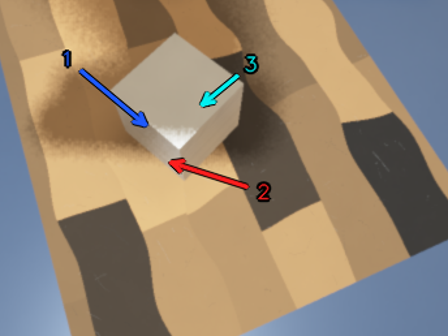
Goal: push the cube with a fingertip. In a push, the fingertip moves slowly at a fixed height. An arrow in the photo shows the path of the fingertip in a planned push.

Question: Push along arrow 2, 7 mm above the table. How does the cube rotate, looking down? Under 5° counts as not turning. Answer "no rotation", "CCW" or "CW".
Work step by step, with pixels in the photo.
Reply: The push goes from [246, 186] to [171, 162].
In the photo, it goes mostly left.
The center of mass is at [179, 109]. Projected to the push's height, it's at [181, 123].
The push's line passes below the center of mass.
Pushing left, below the center of mass, turns it clockwise.
Answer: CW
